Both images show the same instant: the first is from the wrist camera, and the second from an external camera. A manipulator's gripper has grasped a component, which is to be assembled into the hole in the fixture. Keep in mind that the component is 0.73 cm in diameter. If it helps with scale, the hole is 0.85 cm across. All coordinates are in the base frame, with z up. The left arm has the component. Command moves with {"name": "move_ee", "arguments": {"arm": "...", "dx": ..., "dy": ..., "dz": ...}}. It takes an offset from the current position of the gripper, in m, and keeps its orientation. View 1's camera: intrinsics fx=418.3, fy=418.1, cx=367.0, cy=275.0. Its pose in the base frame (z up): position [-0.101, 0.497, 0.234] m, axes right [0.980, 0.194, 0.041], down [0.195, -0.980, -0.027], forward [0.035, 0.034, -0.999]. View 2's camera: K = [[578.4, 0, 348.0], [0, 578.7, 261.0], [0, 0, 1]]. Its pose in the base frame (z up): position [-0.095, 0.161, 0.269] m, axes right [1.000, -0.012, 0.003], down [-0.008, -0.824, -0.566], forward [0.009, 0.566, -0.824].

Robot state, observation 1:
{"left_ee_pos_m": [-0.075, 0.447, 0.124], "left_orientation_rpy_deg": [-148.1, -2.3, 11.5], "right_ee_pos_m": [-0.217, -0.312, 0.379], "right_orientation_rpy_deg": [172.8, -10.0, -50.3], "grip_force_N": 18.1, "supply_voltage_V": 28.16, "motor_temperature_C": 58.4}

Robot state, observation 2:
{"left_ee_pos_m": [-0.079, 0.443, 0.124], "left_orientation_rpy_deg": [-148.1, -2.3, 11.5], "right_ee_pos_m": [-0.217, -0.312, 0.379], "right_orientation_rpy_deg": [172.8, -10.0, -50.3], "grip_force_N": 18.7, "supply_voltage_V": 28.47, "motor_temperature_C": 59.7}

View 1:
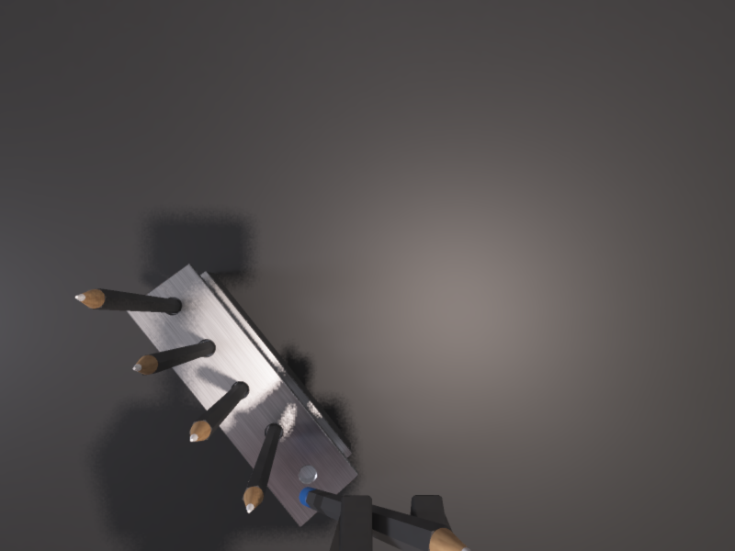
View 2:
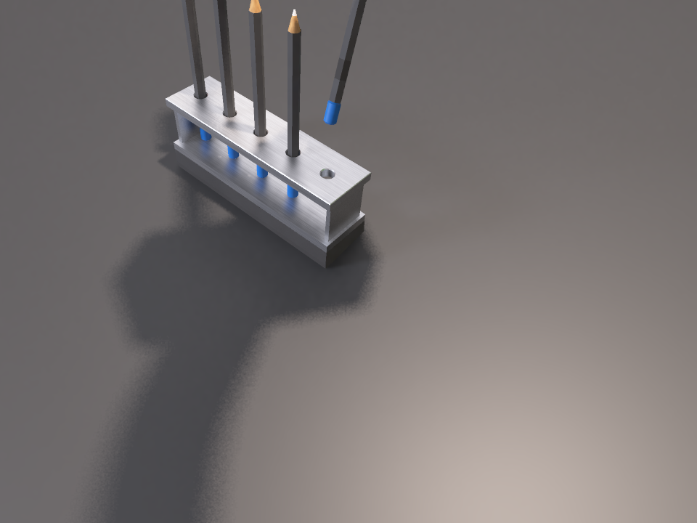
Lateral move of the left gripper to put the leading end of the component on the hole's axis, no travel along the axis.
{"name": "move_ee", "arguments": {"arm": "left", "dx": 0.001, "dy": -0.003, "dz": 0.000}}
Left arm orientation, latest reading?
[-148.1, -2.3, 11.5]
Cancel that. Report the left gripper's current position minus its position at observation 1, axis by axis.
[-0.004, -0.004, 0.000]
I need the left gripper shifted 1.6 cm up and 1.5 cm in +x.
{"name": "move_ee", "arguments": {"arm": "left", "dx": 0.015, "dy": 0.000, "dz": 0.016}}
